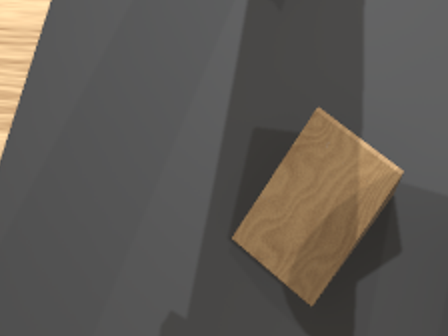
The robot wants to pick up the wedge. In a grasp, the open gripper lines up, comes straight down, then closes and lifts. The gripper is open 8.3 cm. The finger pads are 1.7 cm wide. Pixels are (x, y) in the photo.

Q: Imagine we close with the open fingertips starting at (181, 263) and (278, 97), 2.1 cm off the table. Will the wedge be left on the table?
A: Yes.
